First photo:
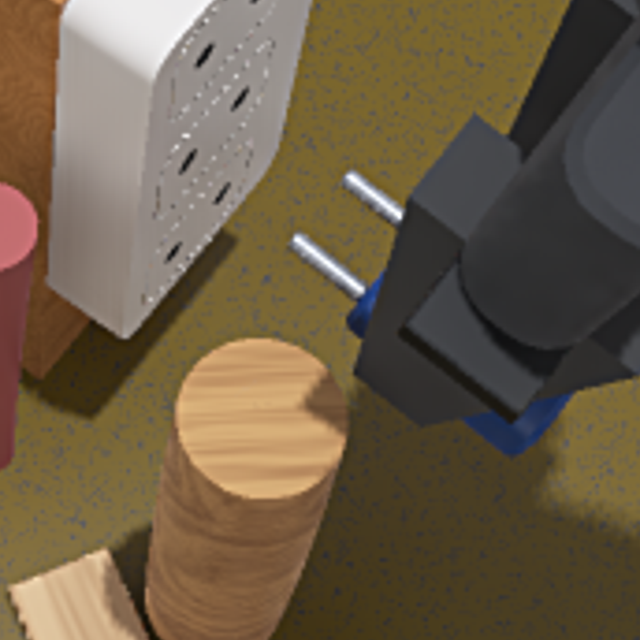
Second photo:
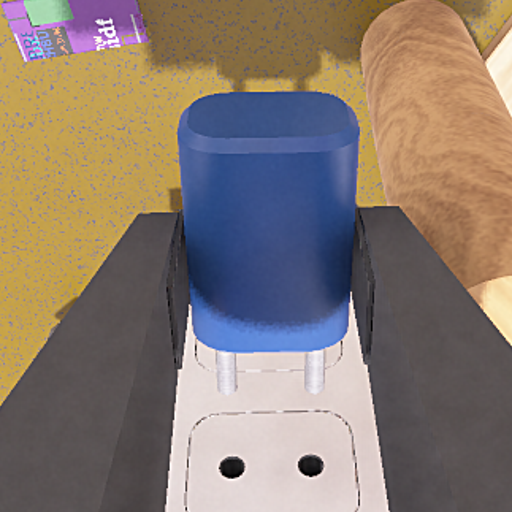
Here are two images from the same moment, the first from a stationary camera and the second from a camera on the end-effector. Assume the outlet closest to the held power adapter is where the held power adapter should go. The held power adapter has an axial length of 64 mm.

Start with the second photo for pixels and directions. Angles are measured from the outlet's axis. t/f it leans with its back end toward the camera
false

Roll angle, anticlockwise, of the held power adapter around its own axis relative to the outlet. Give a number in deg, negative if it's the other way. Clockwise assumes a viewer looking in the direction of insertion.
0

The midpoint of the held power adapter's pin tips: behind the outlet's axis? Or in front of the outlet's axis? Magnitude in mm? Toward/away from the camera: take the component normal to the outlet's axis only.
1.3 mm behind

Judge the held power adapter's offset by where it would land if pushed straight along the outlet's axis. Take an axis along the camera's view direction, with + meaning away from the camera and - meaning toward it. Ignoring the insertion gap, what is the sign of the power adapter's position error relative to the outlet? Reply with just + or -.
+
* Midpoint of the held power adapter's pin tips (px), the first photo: (319, 206)
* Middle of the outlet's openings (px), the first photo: (214, 130)
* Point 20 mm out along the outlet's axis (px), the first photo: (290, 182)
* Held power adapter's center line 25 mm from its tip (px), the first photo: (412, 281)
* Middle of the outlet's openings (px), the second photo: (271, 466)
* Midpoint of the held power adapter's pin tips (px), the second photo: (270, 389)
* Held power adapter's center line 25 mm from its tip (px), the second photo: (269, 296)
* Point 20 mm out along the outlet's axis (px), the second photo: (269, 415)
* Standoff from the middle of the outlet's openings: 27.8 mm
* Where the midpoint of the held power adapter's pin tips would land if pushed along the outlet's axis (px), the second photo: (273, 461)
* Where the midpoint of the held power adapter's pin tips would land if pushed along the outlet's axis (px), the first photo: (212, 134)
